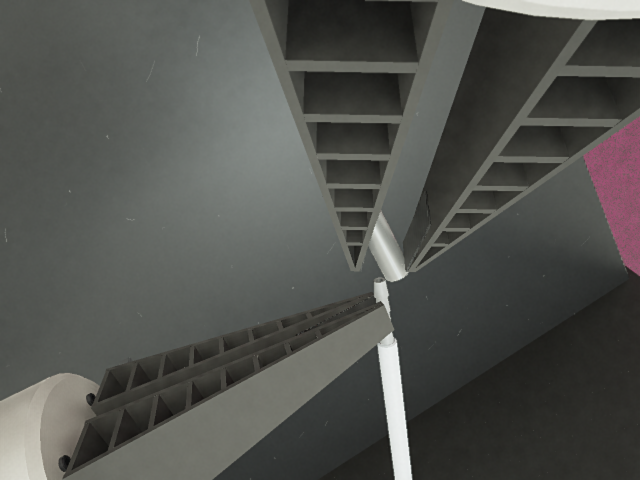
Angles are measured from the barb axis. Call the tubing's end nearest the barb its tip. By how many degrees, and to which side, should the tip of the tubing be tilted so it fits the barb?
18.9° to the left
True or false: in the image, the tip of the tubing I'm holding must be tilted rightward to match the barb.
False
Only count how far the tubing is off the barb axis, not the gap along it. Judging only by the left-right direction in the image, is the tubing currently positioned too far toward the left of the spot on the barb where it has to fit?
No
